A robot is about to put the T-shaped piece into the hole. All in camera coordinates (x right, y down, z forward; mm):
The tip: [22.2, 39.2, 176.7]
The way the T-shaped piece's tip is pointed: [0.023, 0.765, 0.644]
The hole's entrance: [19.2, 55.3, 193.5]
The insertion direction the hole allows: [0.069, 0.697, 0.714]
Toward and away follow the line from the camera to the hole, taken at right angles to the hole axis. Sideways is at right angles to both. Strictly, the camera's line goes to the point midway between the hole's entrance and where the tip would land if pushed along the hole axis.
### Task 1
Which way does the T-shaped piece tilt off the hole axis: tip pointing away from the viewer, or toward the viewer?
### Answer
toward

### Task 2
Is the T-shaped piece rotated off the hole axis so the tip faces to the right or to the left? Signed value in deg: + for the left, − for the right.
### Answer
2

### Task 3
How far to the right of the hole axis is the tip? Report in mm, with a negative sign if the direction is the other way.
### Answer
5
